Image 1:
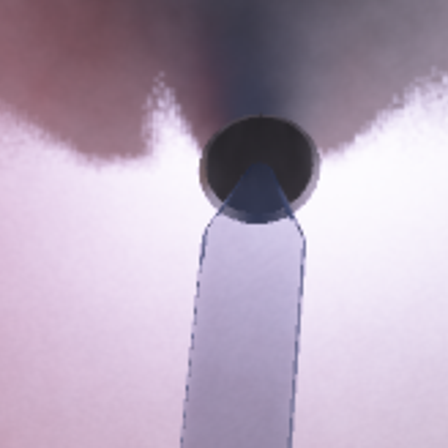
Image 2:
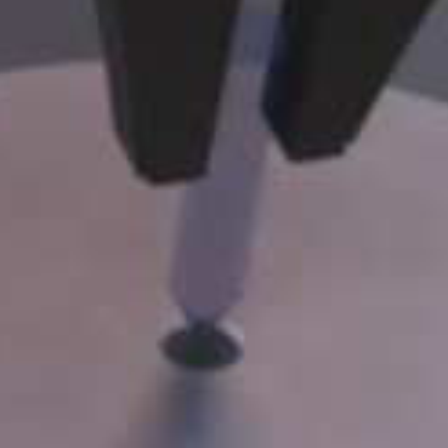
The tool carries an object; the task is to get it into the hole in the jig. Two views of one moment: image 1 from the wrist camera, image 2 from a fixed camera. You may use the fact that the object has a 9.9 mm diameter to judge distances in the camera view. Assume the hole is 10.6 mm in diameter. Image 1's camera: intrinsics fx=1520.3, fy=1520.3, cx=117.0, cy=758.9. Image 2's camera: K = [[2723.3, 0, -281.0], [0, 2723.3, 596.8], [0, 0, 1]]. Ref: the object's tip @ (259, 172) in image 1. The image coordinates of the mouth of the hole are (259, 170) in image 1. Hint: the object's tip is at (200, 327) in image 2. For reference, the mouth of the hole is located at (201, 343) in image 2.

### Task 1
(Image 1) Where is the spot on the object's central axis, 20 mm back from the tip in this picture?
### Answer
(245, 339)
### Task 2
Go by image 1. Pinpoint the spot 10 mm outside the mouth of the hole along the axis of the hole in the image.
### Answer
(259, 232)
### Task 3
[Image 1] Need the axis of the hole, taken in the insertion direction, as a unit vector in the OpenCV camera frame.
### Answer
[0.05, -0.81, 0.59]
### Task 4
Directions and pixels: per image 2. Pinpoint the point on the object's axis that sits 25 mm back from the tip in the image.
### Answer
(220, 198)
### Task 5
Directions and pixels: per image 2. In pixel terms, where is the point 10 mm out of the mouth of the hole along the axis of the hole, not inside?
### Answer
(208, 282)
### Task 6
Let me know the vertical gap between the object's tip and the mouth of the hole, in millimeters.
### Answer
2.0 mm
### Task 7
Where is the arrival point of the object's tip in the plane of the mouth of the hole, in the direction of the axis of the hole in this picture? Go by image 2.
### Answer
(198, 339)
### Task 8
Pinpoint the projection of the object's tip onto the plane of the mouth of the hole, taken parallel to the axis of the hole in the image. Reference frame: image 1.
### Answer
(259, 161)
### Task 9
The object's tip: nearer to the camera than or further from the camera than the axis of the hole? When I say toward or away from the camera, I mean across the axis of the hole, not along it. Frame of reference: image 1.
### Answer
nearer
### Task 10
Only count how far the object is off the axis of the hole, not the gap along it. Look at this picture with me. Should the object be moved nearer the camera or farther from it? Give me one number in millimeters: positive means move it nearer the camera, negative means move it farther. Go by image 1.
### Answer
-1.1 mm
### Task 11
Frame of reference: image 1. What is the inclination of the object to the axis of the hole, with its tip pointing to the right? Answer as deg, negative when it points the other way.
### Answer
4
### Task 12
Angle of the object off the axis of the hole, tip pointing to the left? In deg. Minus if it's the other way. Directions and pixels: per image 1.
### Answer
-4
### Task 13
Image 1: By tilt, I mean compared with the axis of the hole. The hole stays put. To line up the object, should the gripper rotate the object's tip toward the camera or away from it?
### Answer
Rotate the tip 13° away from the camera.
